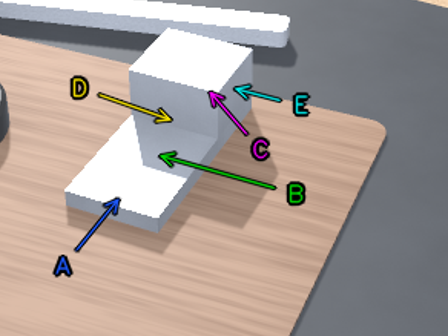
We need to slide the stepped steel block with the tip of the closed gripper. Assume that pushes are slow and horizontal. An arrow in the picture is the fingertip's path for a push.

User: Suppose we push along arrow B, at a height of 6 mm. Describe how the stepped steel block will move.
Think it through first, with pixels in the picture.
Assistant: The push goes from [274, 187] to [161, 156].
In the picture, it goes mostly left.
The center of mass is at [179, 111]. Projected to the push's height, it's at [179, 127].
The push's line passes below the center of mass.
Pushing left, below the center of mass, turns it clockwise.
Answer: It slides, and turns clockwise by about 30° (seen from above).
